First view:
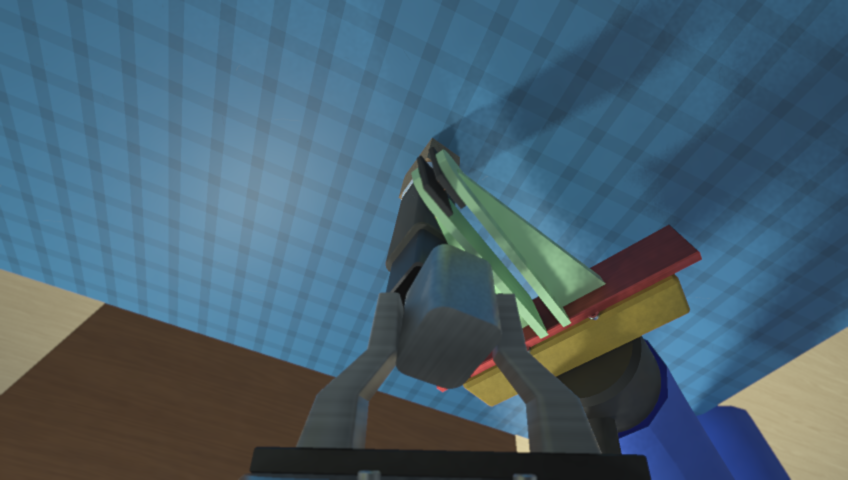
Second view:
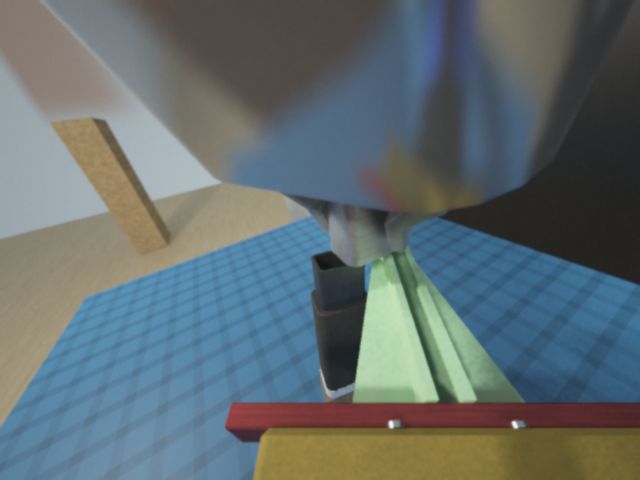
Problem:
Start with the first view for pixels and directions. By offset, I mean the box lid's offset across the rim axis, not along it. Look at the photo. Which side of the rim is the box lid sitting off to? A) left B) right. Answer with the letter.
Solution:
B
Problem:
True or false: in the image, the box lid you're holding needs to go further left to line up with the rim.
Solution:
True
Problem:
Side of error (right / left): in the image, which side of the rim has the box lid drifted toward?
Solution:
Right
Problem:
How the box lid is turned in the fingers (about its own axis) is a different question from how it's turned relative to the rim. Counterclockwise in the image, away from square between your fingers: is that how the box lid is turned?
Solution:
No
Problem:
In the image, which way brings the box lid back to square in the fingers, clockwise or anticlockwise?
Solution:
anticlockwise
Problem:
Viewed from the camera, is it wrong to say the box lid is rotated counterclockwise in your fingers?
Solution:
Yes
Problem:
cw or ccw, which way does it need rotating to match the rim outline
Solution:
cw
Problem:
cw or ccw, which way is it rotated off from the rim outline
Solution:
ccw
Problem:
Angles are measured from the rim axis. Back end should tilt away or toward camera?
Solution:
toward
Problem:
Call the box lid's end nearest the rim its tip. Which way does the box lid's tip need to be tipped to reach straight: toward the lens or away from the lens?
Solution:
Away from the lens, by 2°.
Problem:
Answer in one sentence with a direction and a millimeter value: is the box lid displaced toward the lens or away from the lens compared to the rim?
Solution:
It is displaced 9 mm toward the lens.
